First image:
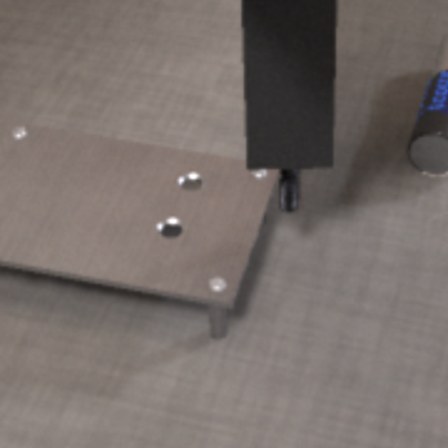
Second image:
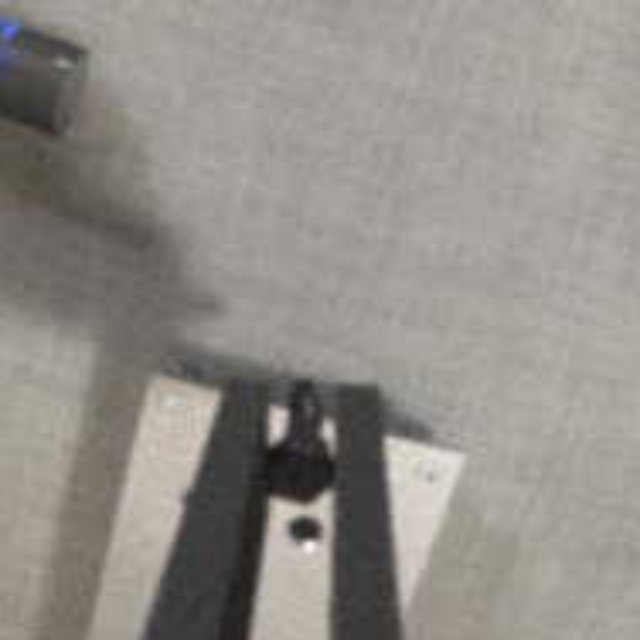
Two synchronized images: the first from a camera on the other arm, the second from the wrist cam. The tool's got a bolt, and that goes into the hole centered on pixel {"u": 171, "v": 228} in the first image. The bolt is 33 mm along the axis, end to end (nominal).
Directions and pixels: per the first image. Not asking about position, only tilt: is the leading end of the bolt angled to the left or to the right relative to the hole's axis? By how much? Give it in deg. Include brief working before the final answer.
Leading end at (288, 206)
10 mm back along its center line: (289, 179)
If it were straight, that would be at (289, 179)
The difference has a component of 0.0 px to the right
At about 3.53 px/mm, that's 0.0 / 3.53 = 0.0 mm
Its back end leans asin(0.0 / 10) = 0° that way
Answer: 0°

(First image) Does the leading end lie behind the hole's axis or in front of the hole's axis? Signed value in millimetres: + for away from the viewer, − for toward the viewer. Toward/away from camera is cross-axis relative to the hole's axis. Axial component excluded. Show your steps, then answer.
The first image: leading end at (288, 206), hole at (171, 228)
The second image: leading end at (307, 391), hole at (304, 532)
Let g be the gap along the axis, d the offset away from the first image's camera, and s the offset to the right in the first image
s ≈ 34.2 mm
In the first image it looks 4.4 mm out along the axis: 0.73 g + 0.68 d - 0.05 s = 4.4
In the second image it looks -1.5 mm across the axis (right is positive): -1.0 d - 0.07 s = -1.5
Solving: g = 9.2 mm, d = -0.9 mm
Answer: -0.9

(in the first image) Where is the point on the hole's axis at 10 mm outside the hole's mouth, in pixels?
(170, 202)

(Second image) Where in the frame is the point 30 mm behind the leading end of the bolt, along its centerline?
(299, 466)

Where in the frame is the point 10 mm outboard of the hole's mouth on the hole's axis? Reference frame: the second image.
(302, 558)

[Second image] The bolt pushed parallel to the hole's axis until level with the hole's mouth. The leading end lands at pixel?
(309, 374)

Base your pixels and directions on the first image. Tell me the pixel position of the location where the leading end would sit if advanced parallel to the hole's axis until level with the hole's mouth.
(288, 229)
